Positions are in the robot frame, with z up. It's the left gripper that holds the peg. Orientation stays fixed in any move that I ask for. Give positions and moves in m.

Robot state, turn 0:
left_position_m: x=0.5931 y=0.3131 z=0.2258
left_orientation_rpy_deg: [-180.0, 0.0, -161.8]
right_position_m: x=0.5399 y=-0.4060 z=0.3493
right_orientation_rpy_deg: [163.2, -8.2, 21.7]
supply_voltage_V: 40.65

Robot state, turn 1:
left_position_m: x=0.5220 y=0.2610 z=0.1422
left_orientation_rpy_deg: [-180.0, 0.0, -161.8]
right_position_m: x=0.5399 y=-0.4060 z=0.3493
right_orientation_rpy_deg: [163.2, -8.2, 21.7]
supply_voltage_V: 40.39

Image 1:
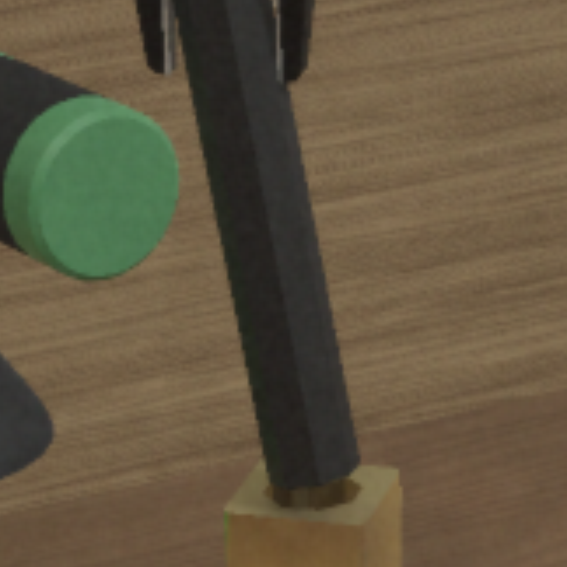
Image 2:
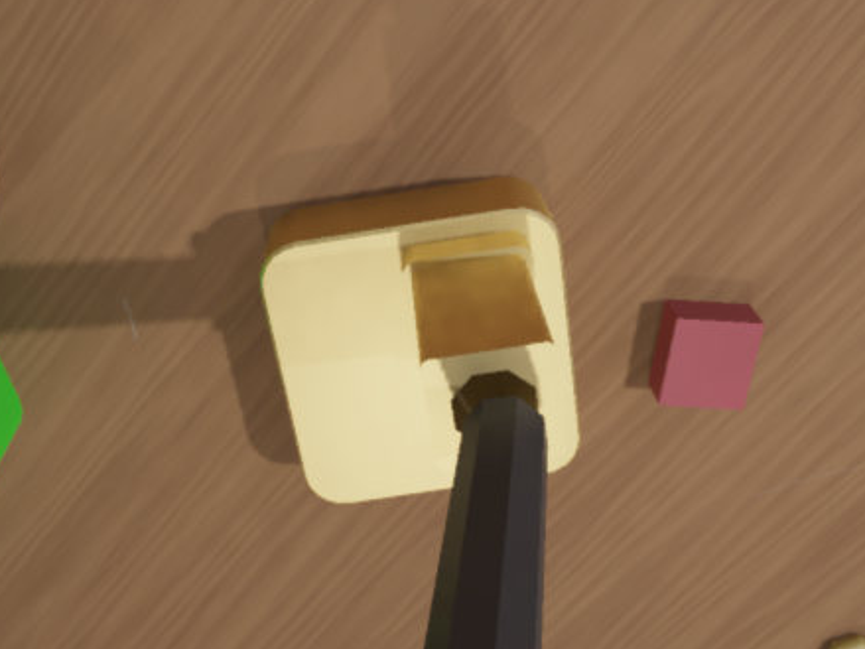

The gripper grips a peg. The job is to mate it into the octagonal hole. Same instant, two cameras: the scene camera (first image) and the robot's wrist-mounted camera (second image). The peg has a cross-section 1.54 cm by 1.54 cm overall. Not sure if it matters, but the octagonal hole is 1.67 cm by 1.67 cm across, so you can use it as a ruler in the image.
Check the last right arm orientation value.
[163.2, -8.2, 21.7]
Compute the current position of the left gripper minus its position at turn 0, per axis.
x=-0.0711 y=-0.0521 z=-0.0836
